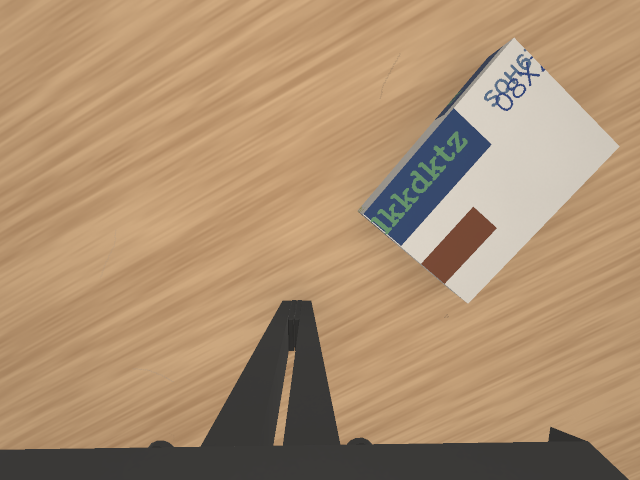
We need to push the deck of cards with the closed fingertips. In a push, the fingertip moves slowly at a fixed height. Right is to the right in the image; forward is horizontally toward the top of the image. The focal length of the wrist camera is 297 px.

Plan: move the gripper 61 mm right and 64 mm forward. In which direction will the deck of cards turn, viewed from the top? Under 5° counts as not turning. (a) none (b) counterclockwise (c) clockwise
c
